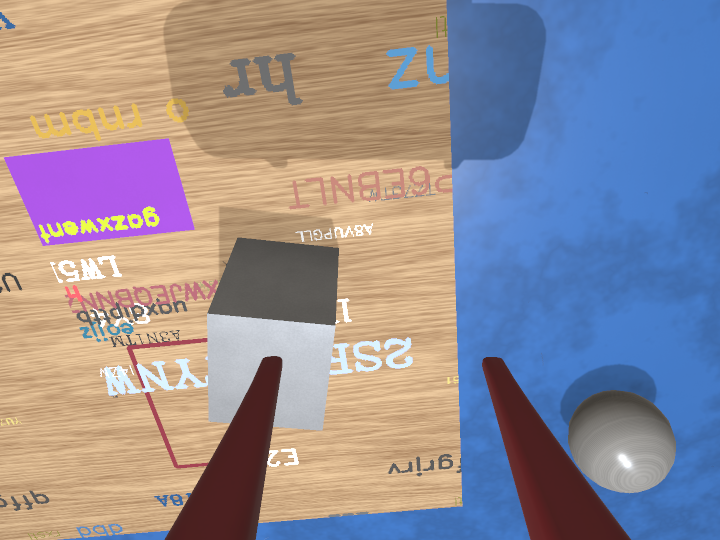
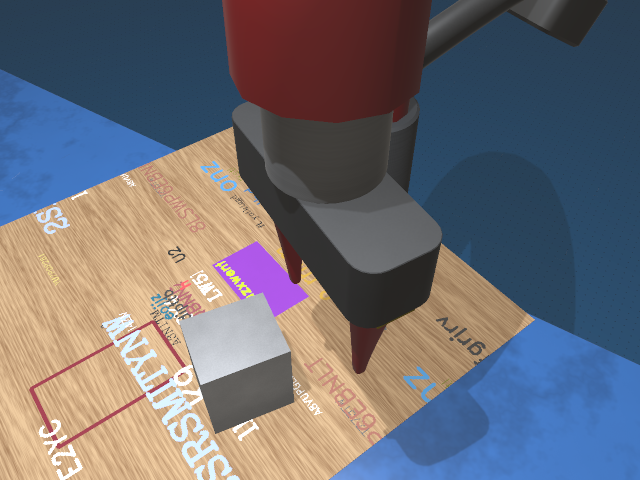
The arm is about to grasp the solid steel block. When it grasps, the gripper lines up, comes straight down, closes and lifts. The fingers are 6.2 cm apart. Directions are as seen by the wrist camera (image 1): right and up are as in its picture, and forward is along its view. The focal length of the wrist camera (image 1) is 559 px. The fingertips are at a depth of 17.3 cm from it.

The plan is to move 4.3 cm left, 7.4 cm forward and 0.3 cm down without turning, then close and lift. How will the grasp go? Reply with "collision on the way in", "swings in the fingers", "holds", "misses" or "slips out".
holds
